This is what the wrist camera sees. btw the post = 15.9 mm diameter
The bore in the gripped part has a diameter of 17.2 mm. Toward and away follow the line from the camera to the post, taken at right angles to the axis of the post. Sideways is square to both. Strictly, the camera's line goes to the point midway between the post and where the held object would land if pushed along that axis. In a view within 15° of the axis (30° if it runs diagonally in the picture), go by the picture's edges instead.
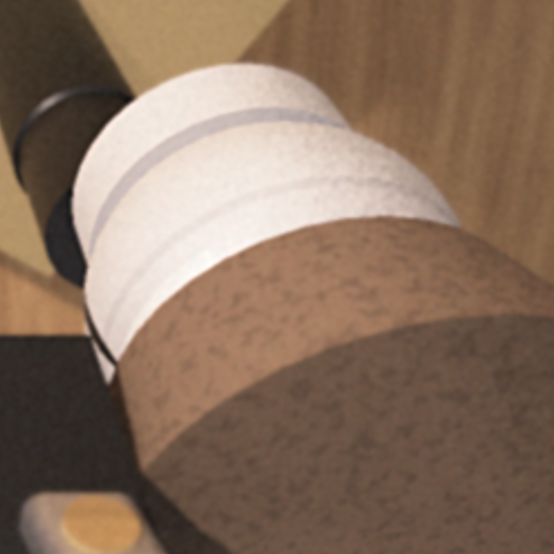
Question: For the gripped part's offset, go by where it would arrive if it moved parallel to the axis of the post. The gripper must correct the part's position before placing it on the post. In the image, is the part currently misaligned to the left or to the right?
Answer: To the right
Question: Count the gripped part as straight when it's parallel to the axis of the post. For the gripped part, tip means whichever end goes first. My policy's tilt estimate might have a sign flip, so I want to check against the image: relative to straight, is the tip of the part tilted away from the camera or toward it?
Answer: The tip is tilted toward the camera.
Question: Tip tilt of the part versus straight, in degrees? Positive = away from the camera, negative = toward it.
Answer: -5.4°
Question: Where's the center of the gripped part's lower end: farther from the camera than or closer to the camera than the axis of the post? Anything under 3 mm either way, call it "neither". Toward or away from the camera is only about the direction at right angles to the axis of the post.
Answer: neither
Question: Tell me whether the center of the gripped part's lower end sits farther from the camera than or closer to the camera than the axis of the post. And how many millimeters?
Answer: Closer, 1.0 mm
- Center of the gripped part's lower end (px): [206, 185]
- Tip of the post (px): [117, 231]
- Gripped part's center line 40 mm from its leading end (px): [357, 474]
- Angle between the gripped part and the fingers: 5.7°
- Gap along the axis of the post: 1.5 mm
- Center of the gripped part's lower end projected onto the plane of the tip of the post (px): [202, 179]
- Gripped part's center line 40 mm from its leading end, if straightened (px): [361, 437]
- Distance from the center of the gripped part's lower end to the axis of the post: 10.1 mm
